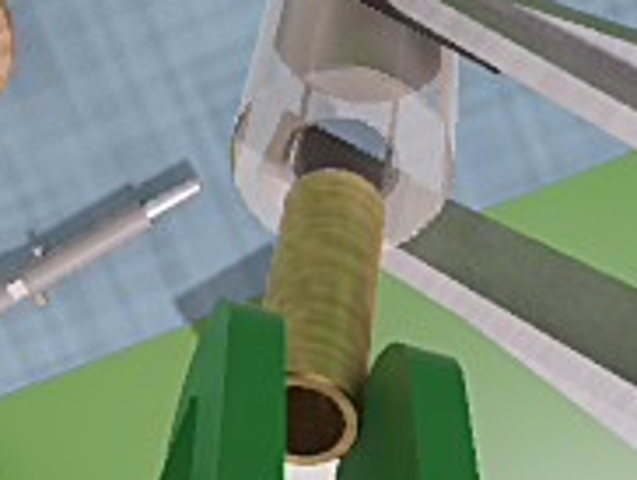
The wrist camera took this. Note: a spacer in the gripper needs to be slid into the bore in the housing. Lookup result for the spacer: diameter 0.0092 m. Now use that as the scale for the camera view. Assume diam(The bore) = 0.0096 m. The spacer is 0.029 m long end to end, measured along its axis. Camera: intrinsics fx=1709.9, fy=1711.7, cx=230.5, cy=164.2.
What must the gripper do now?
It's lined up and straight, so guide it straight in.
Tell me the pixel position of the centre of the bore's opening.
(340, 165)
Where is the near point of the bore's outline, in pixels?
(347, 122)
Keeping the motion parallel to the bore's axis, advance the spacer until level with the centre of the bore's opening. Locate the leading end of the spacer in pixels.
(341, 165)
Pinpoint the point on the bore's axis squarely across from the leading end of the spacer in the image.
(333, 212)
